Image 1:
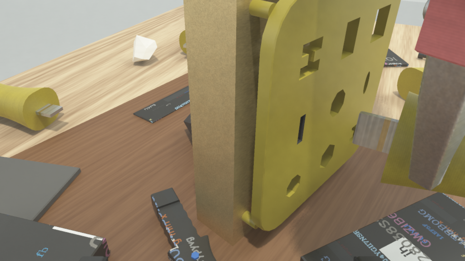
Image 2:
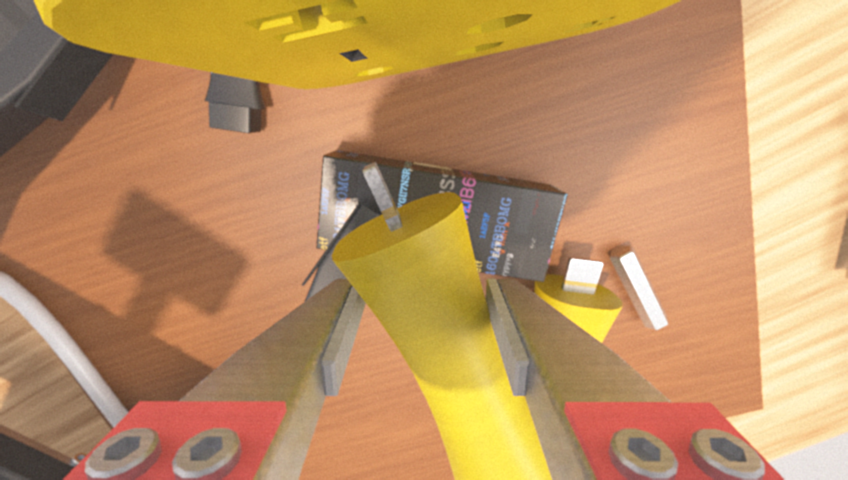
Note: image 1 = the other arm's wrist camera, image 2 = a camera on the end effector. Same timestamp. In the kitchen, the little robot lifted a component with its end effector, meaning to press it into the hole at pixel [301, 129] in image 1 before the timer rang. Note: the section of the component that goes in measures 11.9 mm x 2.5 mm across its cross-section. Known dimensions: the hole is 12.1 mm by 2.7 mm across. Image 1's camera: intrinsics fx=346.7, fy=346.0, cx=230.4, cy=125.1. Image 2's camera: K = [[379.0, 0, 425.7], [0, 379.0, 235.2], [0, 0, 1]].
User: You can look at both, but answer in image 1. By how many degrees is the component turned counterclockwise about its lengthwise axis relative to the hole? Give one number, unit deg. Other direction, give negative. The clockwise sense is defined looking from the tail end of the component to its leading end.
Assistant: -7
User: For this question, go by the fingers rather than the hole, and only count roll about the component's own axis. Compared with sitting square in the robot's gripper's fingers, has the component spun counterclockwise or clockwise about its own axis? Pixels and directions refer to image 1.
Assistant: Clockwise
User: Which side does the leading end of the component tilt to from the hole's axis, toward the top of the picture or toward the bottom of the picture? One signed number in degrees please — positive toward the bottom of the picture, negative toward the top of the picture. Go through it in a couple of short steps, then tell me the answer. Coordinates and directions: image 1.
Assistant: Leading end at (356, 127)
30 mm back along its center line: (453, 153)
If it were straight, that would be at (449, 163)
The difference has a component of 12.2 px toward the top of the picture
At about 3.28 px/mm, that's 12.2 / 3.28 = 3.7 mm
Its tail end leans asin(3.7 / 30) = 7° that way, so its leading end points toward the bottom of the picture
=> 7
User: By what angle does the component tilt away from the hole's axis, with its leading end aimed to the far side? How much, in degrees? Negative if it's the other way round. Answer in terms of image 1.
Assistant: -9
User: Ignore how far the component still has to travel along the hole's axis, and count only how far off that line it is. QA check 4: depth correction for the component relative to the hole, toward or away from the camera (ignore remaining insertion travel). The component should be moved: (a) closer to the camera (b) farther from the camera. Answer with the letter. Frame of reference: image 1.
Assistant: b
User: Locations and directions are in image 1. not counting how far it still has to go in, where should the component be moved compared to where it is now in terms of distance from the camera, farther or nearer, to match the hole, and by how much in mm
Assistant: farther, 6.5 mm
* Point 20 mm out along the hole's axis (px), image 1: (347, 149)
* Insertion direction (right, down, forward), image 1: [-0.73, -0.37, 0.57]
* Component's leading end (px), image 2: (369, 166)
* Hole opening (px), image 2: (354, 56)
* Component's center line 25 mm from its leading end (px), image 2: (419, 273)
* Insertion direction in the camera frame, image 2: [-0.19, -0.93, -0.30]
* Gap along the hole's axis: 21.6 mm
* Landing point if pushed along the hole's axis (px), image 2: (340, 48)
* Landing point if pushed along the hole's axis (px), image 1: (303, 106)
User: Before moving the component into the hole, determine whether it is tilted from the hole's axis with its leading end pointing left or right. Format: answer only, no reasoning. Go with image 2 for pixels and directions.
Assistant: Left
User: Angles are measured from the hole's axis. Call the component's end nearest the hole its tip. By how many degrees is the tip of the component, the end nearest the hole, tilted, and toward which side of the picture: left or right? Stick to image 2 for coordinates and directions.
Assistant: 12° to the left
